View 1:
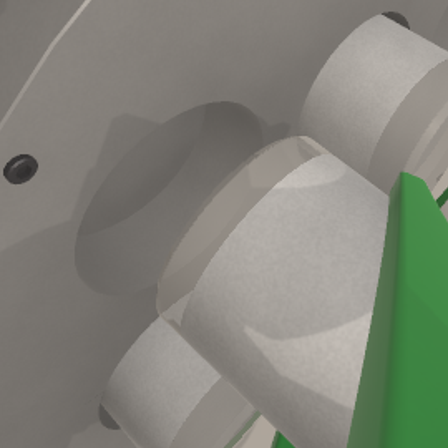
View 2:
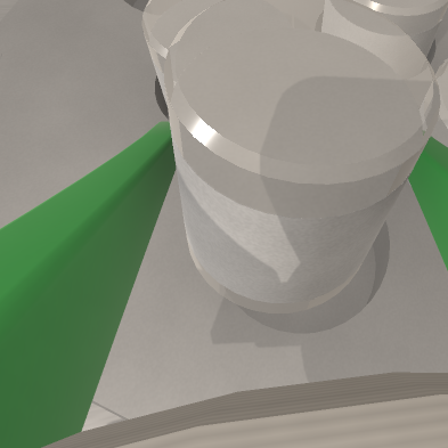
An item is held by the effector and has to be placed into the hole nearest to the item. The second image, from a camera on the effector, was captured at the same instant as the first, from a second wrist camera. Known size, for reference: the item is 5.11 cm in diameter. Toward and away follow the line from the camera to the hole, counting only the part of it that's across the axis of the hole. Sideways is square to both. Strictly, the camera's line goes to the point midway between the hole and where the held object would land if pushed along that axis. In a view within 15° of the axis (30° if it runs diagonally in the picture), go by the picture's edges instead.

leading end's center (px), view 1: (237, 221)
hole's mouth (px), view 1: (180, 199)
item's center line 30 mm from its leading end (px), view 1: (337, 306)
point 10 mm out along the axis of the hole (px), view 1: (206, 222)
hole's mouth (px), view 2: (303, 235)
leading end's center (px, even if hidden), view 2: (280, 221)
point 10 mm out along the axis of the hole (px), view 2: (305, 224)
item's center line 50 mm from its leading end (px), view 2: (302, 102)
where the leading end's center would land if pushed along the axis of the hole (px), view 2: (279, 244)
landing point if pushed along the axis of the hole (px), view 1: (182, 174)

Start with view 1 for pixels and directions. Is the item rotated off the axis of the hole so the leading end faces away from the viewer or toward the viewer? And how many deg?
toward, 7.5°

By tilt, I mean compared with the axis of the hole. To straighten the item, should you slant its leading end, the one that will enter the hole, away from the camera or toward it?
away

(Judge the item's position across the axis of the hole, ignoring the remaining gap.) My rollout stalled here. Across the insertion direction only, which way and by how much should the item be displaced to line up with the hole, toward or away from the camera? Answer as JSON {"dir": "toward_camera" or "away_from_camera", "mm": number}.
{"dir": "away_from_camera", "mm": 6.8}

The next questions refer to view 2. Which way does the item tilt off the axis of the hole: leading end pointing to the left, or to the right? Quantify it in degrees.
left, 3.2°

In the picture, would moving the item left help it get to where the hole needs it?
No

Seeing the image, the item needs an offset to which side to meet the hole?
The right
